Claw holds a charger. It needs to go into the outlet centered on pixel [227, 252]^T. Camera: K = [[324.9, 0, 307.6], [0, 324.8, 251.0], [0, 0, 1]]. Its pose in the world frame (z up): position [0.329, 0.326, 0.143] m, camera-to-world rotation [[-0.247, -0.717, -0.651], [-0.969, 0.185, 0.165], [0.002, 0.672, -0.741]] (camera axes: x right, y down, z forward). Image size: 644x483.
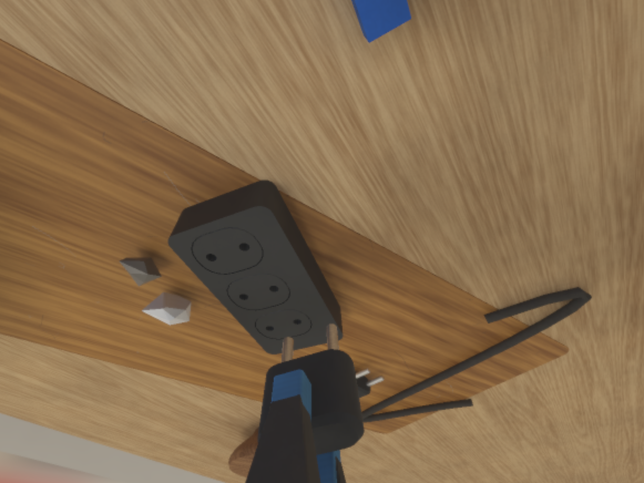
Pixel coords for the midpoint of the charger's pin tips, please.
[309, 333]

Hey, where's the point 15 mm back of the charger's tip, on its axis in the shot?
[309, 362]

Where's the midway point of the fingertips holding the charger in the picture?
[308, 405]

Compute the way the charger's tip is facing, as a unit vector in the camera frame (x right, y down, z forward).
[0.00, -0.49, 0.87]

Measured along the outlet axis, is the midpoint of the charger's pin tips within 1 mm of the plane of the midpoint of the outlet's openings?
No

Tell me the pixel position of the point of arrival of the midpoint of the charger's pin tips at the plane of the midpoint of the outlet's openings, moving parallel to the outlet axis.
[309, 260]

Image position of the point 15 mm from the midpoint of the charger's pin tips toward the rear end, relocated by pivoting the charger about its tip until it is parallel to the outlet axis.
[309, 367]

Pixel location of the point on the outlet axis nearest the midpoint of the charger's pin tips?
[207, 326]

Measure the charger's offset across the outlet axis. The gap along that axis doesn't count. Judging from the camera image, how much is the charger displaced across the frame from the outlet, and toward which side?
41.0 mm toward the right

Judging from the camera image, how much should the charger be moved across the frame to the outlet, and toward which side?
41.0 mm toward the left

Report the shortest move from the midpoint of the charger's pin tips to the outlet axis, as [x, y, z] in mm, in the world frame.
[15.3, 38.1, 0.0]

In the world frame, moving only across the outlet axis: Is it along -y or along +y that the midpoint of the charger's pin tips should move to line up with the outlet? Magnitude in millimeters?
+y, 38.1 mm

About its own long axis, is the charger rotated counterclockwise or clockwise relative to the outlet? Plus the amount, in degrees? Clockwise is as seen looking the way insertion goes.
0°

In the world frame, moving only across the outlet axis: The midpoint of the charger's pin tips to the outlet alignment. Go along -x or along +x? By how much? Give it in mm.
+x, 15.3 mm

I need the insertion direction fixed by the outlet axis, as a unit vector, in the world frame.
[0.00, 0.00, -1.00]

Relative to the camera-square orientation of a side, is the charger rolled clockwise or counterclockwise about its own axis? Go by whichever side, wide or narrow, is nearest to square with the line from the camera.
Counterclockwise

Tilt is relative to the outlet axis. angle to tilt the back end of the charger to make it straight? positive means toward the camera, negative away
-13°

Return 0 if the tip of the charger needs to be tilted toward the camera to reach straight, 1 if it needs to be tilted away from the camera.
0

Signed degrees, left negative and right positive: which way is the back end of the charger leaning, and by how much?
-2°

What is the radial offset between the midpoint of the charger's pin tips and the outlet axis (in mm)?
41.1 mm
